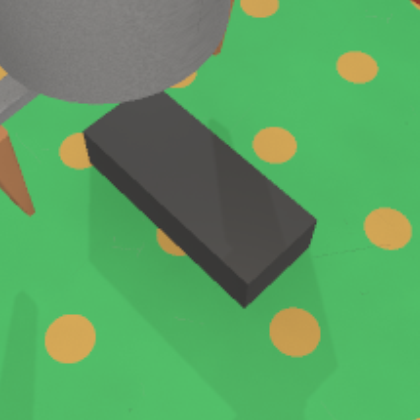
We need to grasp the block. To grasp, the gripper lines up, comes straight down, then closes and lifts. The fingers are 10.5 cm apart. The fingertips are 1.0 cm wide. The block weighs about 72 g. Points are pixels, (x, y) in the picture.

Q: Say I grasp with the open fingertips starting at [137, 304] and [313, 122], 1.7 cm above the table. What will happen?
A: It's held firmly, and lifts cleanly.
